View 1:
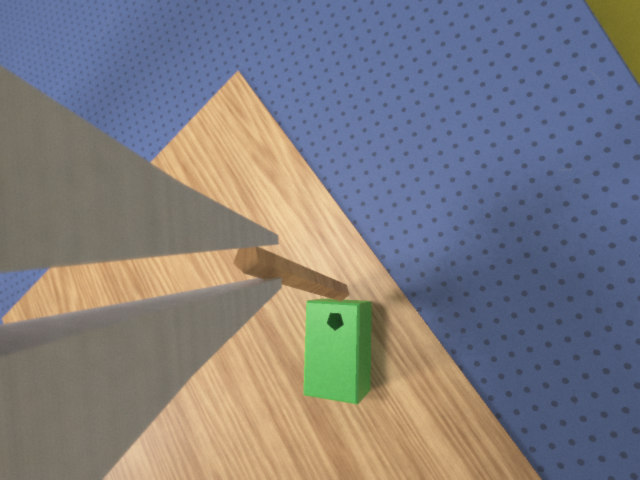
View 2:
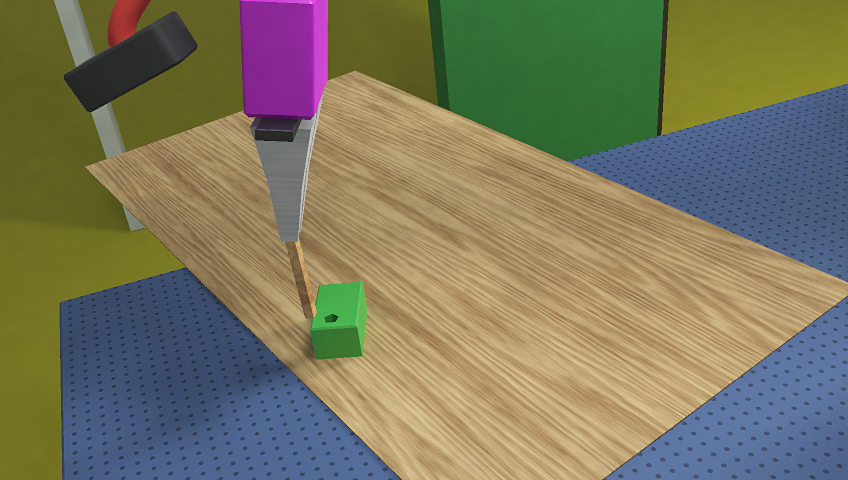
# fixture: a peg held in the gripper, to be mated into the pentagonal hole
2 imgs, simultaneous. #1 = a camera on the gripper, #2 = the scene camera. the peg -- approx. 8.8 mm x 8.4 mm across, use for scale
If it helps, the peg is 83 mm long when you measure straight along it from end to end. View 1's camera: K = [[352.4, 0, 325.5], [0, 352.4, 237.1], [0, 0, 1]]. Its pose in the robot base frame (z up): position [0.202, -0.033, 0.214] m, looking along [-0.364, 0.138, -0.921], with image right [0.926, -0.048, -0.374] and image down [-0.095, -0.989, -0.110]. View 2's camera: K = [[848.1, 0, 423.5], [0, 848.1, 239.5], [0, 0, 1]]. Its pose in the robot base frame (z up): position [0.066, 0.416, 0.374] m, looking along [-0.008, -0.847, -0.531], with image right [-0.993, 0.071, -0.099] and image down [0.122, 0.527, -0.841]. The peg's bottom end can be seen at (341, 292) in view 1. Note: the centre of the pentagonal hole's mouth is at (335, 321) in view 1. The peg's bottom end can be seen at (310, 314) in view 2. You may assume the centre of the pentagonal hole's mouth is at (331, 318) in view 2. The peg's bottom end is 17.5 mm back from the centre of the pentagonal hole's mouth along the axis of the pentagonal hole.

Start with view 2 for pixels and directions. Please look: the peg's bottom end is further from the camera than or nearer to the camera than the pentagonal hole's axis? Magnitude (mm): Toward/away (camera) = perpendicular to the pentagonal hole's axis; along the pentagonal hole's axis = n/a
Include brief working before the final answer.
View 2: leading end at (310, 314), pentagonal hole at (331, 318)
View 1: leading end at (341, 292), pentagonal hole at (335, 321)
Let g be the gap along the axis, d the offset away from view 2's camera, and s the offset to the right in view 2
s ≈ -13.1 mm
In view 2 it looks 5.6 mm out along the axis: 0.81 g + 0.59 d + 0.01 s = 5.6
In view 1 it looks -12.7 mm across the axis (down is positive): 0.99 d - 0.11 s = -12.7
Solving: g = 17.5 mm, d = -14.3 mm
Answer: 14.3 mm nearer

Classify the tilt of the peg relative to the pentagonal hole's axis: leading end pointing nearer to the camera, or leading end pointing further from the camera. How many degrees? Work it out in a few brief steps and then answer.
Leading end at (310, 314)
50 mm back along its center line: (295, 257)
If it were straight, that would be at (296, 250)
The difference has a component of 6.2 px nearer to the camera
At about 0.84 px/mm, that's 6.2 / 0.84 = 7.4 mm
Its rear end leans asin(7.4 / 50) = 9° that way, so its leading end points further from the camera
Answer: 9° further

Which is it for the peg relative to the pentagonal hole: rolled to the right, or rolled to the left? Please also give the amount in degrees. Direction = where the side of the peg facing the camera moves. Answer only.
3° right
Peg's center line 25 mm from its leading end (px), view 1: (322, 285)
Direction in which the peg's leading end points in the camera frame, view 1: [0.37, 0.26, 0.89]
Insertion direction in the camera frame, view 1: [0.37, 0.11, 0.92]
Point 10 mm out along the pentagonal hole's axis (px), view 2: (328, 306)
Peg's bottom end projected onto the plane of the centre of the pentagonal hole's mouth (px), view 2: (314, 335)
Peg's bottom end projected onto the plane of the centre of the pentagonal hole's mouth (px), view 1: (352, 291)
